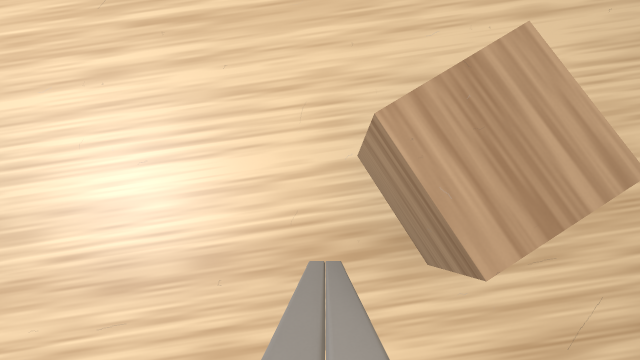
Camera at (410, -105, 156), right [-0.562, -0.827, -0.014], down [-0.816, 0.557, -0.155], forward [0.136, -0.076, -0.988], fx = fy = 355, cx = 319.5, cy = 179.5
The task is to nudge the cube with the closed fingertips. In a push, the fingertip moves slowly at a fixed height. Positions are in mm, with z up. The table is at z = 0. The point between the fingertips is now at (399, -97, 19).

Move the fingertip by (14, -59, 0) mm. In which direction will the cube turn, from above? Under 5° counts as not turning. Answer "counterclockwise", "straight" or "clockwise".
clockwise

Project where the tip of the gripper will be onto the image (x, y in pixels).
(428, 155)

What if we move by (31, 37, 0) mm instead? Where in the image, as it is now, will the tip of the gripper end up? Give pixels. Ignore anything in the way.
(199, 260)

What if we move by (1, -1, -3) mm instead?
(325, 268)

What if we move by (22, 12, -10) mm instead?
(270, 242)

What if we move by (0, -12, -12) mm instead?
(349, 253)
